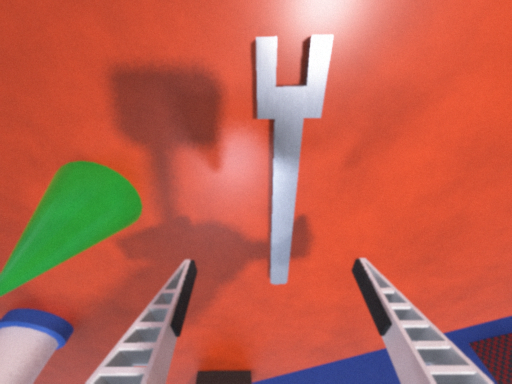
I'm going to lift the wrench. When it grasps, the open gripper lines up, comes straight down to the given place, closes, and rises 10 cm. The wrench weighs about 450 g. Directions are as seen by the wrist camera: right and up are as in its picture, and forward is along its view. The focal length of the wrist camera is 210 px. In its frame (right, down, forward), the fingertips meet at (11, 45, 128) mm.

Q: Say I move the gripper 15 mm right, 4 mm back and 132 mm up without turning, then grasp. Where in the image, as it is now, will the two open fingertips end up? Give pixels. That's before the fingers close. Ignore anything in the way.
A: (220, 44) and (382, 42)

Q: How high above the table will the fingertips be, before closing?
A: 4 mm

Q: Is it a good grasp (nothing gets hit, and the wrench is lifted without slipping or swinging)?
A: No.
